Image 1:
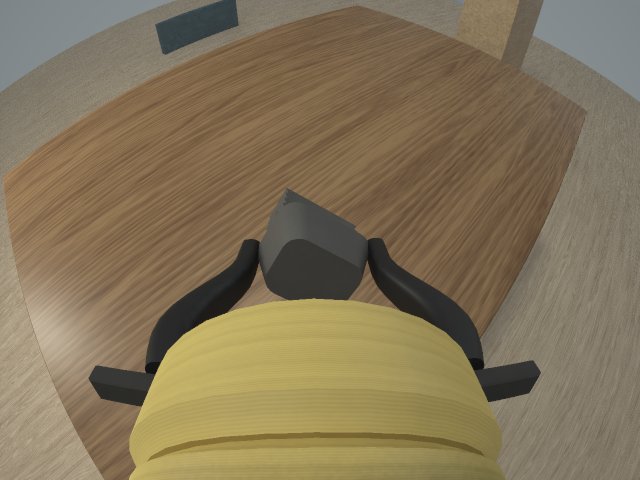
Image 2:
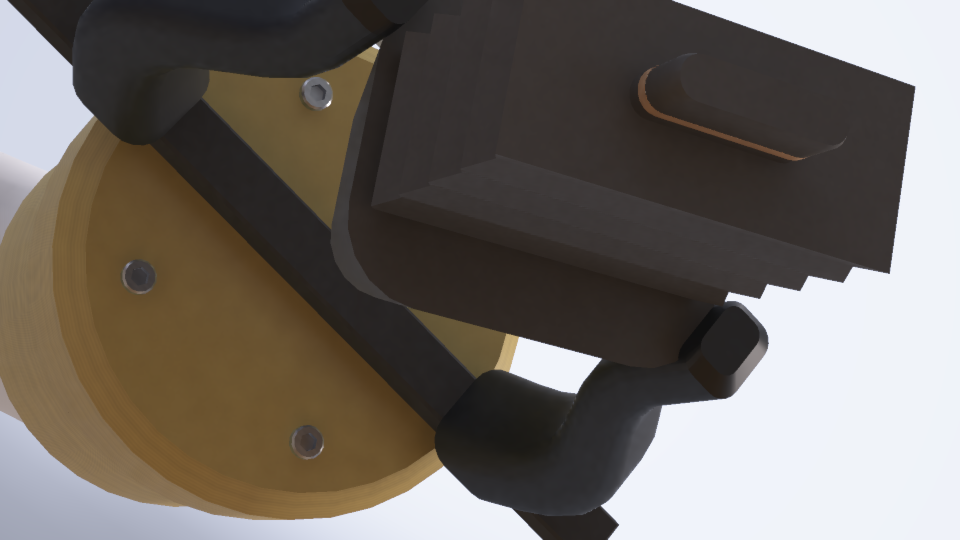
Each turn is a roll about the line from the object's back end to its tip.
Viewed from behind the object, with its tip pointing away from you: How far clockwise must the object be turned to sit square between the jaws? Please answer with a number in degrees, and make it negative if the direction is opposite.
-30.8
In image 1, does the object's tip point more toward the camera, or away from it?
Away
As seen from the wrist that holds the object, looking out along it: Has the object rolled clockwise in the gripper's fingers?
Yes
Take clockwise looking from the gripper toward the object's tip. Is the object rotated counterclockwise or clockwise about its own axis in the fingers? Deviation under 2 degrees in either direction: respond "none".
Clockwise
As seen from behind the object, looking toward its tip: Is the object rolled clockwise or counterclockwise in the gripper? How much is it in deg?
30.8 degrees clockwise
